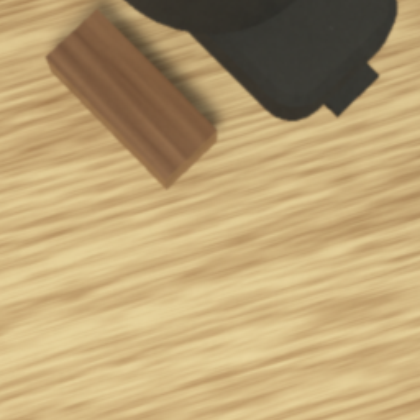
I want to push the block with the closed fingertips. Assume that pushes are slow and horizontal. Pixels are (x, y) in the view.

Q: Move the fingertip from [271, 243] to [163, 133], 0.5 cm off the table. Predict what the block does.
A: It slides along with almost no turn.
